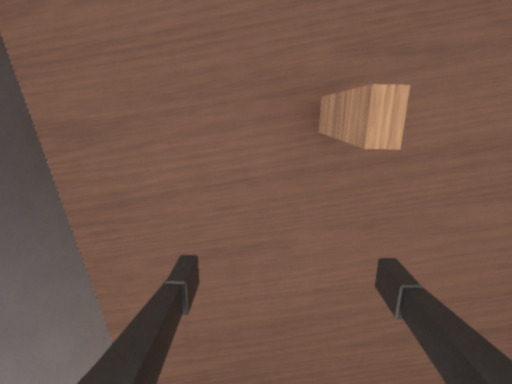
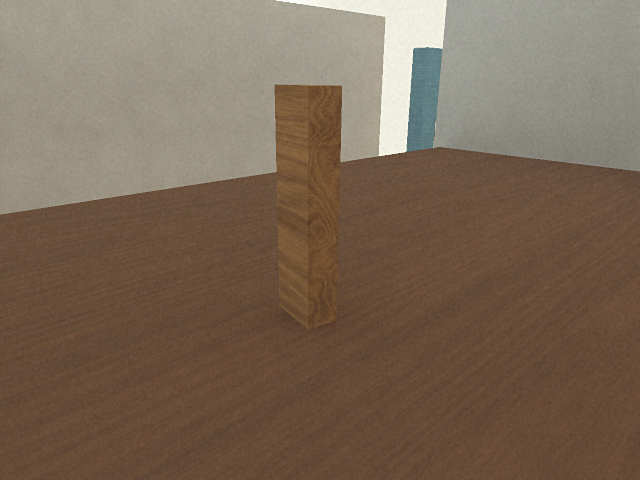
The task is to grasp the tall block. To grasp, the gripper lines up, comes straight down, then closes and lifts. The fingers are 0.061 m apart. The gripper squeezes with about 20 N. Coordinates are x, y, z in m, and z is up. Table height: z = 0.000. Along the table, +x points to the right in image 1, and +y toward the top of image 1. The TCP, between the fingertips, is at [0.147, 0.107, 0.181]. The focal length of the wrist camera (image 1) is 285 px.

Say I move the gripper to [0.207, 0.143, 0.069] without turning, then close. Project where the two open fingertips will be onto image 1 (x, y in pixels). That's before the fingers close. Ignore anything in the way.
[316, 136] and [405, 137]

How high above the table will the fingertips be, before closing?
0.069 m

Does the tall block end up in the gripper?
Yes.

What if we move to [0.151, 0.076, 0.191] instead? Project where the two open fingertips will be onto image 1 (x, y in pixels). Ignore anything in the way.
[208, 365] and [388, 369]

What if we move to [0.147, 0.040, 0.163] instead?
[214, 375] and [344, 378]

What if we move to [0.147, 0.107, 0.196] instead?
[188, 298] and [396, 301]

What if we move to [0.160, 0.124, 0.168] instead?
[237, 210] and [403, 212]

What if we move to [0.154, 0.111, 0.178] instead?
[217, 256] and [392, 258]

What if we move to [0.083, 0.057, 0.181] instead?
[45, 380] and [198, 383]

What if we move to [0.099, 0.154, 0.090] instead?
[146, 120] and [245, 121]

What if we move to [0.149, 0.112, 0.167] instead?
[209, 239] and [367, 241]
